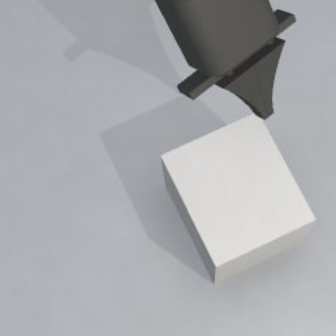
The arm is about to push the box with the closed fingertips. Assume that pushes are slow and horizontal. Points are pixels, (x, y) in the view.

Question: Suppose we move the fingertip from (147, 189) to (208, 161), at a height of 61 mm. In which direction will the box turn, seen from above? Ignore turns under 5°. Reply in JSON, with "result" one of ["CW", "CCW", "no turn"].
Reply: {"result": "CW"}
